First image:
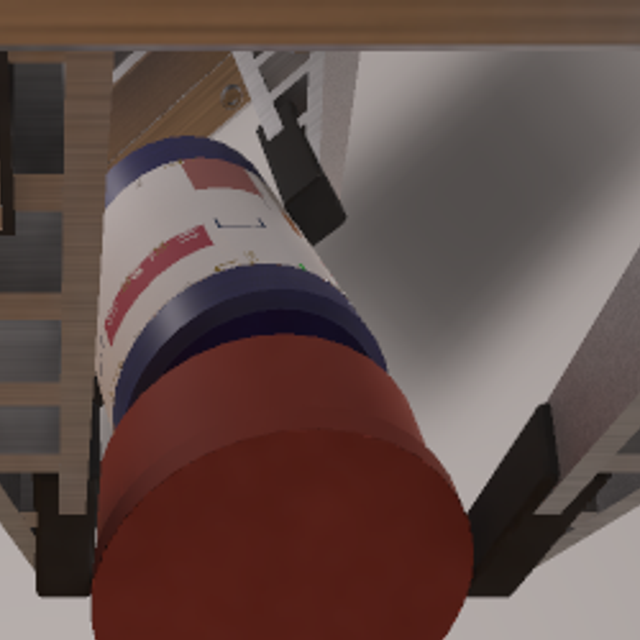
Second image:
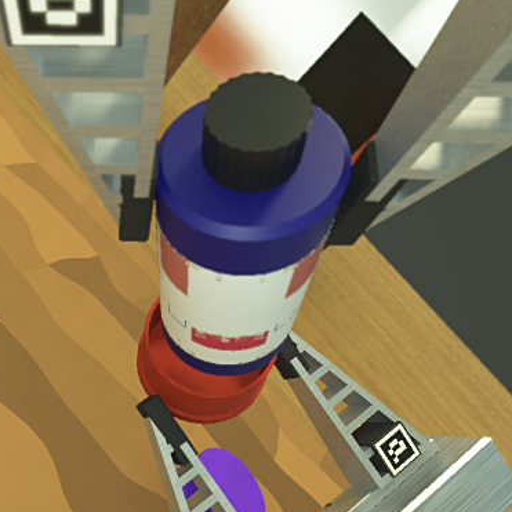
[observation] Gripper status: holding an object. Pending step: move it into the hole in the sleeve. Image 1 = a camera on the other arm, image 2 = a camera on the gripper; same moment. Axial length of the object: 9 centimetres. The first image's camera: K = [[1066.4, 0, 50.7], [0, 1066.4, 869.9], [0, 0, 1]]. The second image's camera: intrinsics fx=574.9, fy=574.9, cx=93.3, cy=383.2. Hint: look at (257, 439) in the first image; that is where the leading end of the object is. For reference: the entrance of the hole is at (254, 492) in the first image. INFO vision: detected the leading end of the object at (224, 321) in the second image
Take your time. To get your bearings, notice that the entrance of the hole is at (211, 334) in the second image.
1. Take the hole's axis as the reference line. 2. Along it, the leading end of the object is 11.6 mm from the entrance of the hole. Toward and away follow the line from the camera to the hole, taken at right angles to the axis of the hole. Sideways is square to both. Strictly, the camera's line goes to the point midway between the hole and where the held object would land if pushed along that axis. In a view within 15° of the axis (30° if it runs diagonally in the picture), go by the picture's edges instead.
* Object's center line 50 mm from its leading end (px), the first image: (198, 311)
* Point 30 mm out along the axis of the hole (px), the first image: (233, 389)
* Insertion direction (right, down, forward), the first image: [0.01, 0.80, -0.60]
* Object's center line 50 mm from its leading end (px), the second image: (238, 232)
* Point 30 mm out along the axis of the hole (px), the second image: (227, 292)
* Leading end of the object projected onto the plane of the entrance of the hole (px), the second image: (218, 335)
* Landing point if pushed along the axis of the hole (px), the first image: (267, 481)
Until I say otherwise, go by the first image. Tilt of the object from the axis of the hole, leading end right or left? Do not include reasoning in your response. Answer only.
Right
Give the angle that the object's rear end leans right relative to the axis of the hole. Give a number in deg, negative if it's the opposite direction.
-6
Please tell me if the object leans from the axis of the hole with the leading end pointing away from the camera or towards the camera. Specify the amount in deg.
Towards, 2 degrees
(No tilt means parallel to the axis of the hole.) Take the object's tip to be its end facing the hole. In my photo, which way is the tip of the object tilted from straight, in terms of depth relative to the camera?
Toward the camera
